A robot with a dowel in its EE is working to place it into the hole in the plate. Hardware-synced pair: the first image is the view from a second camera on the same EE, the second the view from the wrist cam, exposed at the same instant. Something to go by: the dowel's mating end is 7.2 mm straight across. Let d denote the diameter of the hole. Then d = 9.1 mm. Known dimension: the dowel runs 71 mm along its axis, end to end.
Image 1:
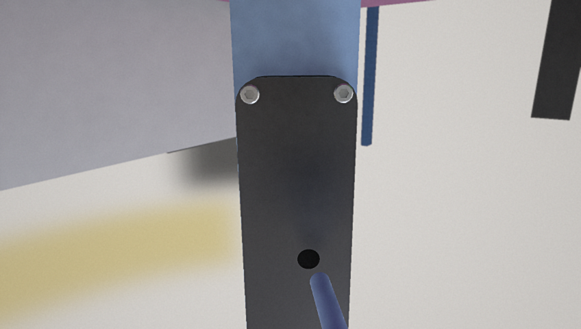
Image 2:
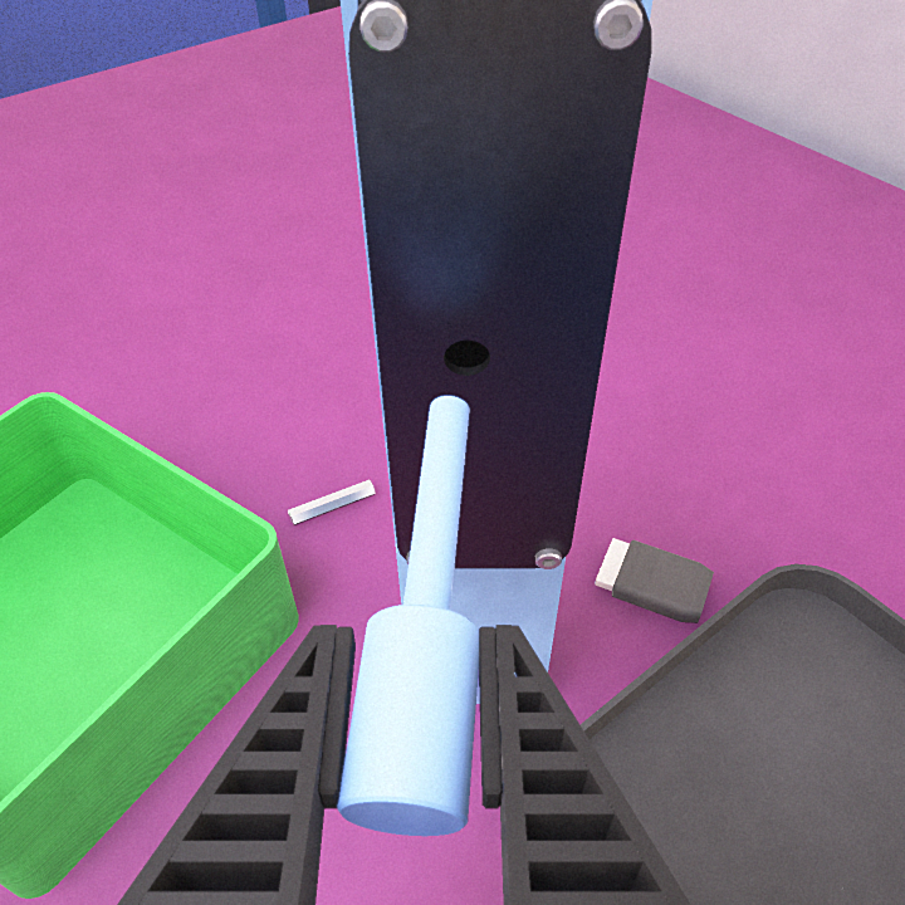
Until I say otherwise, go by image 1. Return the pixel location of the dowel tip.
(319,281)
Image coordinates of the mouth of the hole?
(308,259)
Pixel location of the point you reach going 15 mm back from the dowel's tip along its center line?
(327,305)
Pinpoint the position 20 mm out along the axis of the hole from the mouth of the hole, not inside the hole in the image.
(311,289)
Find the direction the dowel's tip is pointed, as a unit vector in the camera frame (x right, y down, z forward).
[-0.09, -0.20, 0.98]
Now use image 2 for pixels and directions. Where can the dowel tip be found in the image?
(449,409)
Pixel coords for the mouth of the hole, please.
(467,358)
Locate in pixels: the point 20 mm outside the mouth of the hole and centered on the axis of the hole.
(467,431)
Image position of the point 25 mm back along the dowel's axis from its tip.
(436,523)
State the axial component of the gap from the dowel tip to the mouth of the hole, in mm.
15
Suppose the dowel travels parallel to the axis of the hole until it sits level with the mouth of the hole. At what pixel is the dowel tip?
(450,356)
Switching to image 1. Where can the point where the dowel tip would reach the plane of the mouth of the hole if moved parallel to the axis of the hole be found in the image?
(316,259)
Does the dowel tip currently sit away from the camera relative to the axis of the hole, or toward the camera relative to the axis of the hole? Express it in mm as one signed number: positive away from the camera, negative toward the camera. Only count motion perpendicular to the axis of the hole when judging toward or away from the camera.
1
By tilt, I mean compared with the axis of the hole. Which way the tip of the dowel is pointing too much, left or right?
It points too much to the left.
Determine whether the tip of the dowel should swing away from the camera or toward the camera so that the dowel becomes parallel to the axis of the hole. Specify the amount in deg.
4.2° toward
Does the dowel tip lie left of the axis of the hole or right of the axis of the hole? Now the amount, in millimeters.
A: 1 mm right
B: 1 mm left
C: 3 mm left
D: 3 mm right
D
